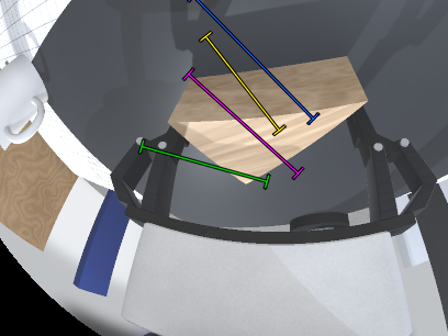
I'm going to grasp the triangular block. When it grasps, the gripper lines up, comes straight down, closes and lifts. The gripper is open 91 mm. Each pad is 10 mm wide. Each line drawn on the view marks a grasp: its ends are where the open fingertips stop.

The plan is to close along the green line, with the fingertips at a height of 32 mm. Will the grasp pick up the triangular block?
No
